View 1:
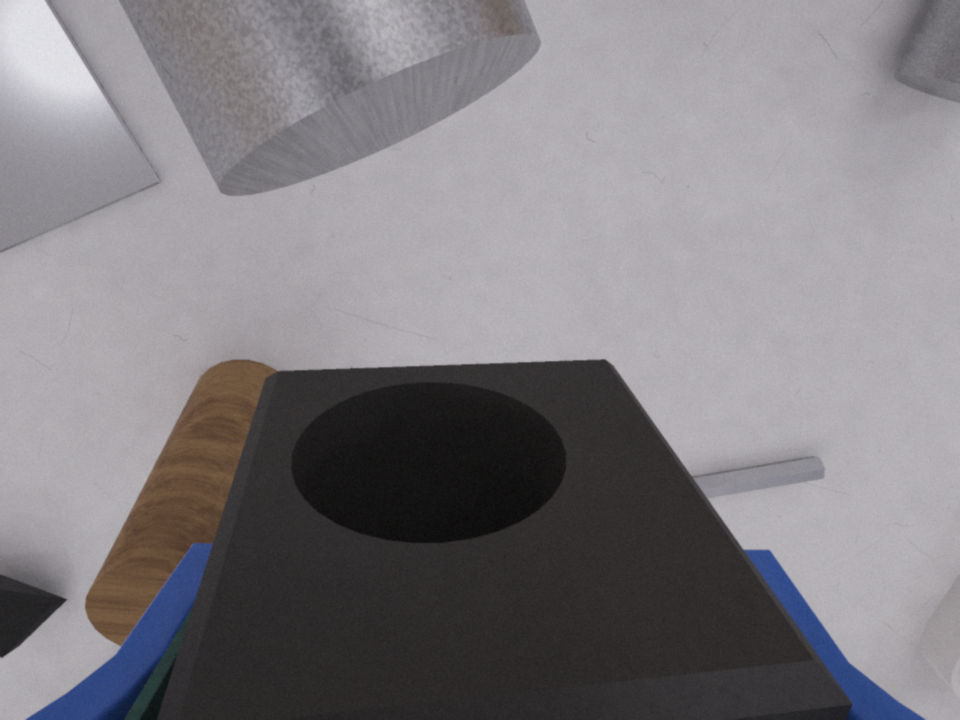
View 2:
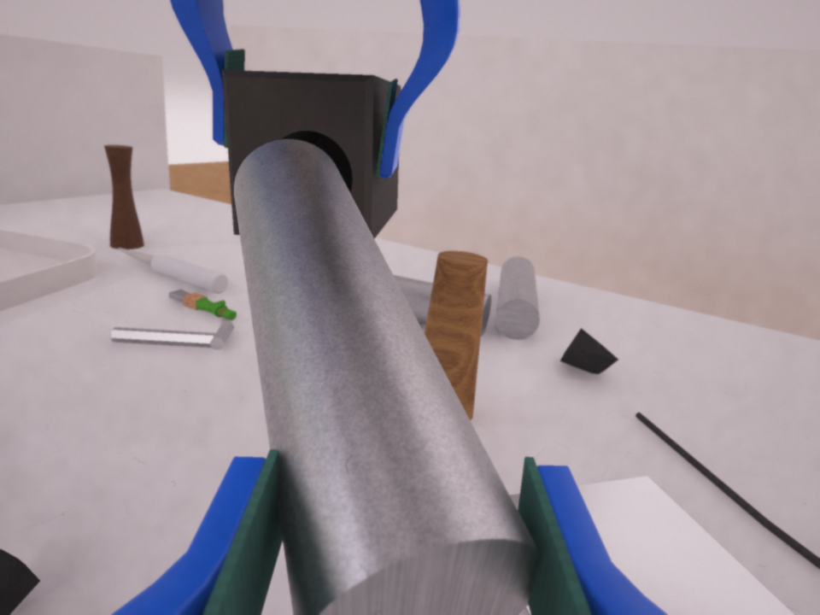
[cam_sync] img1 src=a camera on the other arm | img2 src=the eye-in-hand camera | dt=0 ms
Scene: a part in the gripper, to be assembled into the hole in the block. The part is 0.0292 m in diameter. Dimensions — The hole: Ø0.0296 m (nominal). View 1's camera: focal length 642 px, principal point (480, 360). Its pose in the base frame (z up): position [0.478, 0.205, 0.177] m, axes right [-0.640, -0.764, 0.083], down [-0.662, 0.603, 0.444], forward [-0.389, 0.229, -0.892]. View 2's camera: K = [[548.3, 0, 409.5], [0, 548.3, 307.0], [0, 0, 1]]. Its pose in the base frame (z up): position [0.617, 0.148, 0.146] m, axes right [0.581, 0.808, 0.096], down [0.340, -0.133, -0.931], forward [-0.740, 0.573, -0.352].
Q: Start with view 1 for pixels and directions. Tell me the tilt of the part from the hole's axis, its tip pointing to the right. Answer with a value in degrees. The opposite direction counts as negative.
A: 25
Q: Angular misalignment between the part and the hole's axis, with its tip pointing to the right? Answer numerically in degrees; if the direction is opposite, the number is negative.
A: 25
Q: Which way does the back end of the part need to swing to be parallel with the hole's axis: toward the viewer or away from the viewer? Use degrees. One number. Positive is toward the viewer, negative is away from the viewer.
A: 16
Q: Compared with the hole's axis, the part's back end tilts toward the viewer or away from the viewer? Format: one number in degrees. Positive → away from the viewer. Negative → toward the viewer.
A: 16
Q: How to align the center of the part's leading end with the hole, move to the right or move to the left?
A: right
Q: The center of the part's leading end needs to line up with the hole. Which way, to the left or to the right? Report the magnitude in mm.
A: right, 4 mm
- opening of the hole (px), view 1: (430, 447)
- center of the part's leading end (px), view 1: (382, 123)
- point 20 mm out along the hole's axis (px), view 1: (430, 273)
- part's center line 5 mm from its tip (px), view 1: (356, 65)
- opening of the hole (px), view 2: (308, 177)
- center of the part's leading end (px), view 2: (289, 191)
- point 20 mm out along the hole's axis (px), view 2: (290, 184)
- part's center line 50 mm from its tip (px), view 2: (322, 292)
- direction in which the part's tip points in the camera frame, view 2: [-0.30, -0.58, 0.76]
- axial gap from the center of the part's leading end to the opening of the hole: 34 mm
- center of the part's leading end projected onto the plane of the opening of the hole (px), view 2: (320, 178)
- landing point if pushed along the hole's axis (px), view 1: (393, 449)
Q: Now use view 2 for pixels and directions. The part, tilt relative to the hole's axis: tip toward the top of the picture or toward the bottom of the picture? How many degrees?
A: up, 24°
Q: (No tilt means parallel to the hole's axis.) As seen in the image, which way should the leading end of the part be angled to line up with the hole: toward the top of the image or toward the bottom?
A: bottom
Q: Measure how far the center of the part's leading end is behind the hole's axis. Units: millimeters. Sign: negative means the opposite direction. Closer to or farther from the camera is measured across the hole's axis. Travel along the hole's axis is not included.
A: -4
